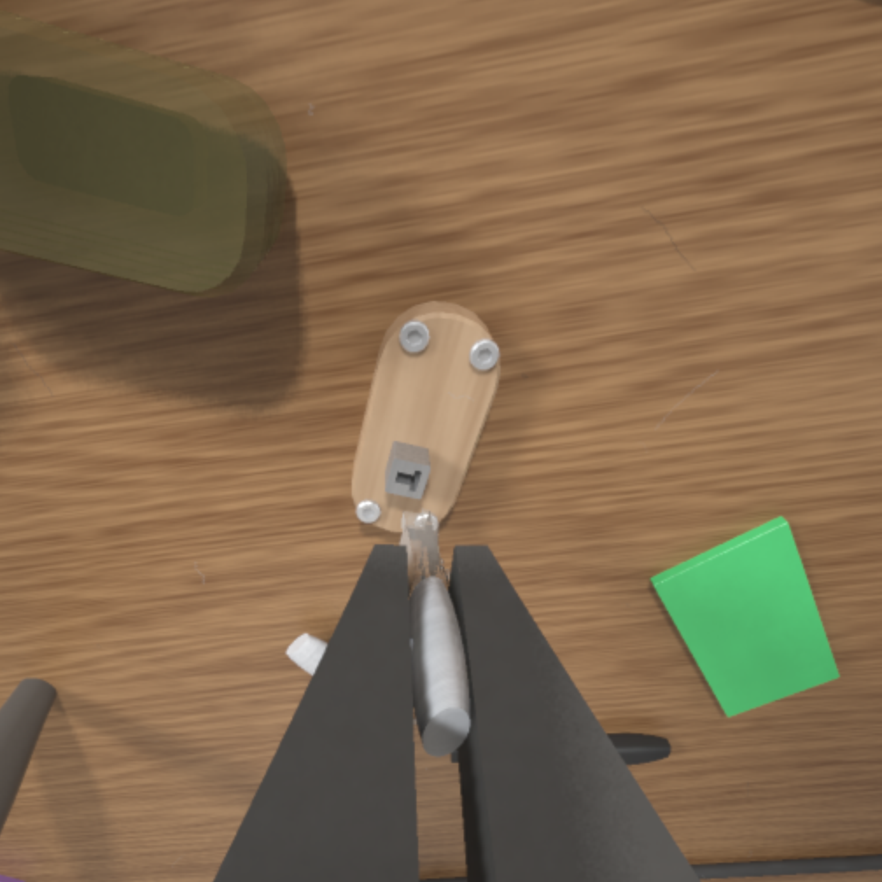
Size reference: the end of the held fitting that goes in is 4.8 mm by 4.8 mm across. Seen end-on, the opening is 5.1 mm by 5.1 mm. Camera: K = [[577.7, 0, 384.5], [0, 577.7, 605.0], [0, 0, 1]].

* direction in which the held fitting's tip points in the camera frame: [-0.04, -0.64, 0.77]
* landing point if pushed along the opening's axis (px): (411, 474)
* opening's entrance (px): (407, 479)
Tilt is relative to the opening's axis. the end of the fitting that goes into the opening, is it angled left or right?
left
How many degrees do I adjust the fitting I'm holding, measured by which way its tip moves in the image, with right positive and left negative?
2°
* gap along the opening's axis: 17.1 mm
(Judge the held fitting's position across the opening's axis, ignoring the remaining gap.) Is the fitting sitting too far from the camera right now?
No
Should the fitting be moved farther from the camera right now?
Yes
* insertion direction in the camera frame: [0.00, -0.66, 0.75]
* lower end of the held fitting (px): (414, 517)
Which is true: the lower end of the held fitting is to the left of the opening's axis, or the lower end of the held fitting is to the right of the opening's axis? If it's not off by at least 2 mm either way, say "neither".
neither
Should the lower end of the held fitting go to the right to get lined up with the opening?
no
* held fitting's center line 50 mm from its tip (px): (444, 722)
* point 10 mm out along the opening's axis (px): (409, 503)
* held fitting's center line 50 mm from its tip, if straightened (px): (429, 727)
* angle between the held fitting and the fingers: 10°
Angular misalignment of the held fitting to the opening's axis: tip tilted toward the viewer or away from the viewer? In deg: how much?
away, 1°
